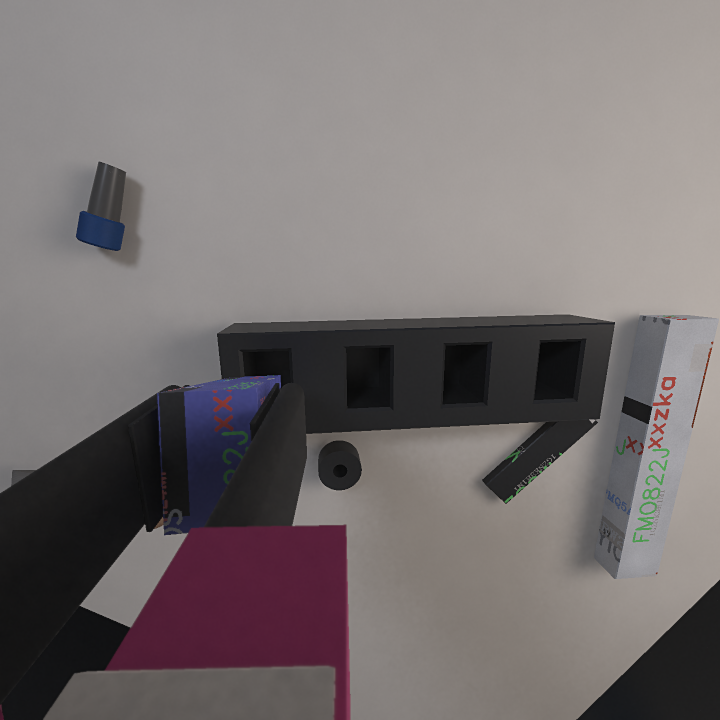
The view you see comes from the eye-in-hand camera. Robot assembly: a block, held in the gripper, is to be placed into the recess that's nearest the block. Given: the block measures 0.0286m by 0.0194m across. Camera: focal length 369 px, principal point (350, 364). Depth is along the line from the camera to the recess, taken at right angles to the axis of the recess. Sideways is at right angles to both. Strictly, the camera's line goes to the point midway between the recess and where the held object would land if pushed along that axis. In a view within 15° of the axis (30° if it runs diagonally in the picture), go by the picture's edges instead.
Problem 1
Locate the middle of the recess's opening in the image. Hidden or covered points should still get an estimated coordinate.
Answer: (267, 383)

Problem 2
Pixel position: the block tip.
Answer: (257, 412)

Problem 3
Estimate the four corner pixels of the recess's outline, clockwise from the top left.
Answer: (241, 352), (288, 351), (291, 412), (247, 414)

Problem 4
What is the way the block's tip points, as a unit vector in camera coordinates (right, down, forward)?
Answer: [-0.12, -0.01, 0.99]

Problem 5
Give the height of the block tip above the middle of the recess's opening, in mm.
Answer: 32

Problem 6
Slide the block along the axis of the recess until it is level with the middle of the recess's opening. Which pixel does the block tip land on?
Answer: (267, 387)

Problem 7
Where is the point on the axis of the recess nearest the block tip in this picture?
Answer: (256, 406)

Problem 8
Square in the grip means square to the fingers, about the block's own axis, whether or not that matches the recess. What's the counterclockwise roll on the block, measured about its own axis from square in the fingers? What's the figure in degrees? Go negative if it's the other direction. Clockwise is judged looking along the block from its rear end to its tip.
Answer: 1

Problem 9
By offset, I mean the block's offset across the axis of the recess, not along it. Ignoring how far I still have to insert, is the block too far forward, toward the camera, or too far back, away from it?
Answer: It's too far back.

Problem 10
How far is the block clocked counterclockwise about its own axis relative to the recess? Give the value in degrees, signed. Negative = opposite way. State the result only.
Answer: 0

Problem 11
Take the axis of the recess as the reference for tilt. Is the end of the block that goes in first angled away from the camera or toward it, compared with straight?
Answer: away

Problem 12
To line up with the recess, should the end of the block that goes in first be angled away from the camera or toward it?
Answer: toward
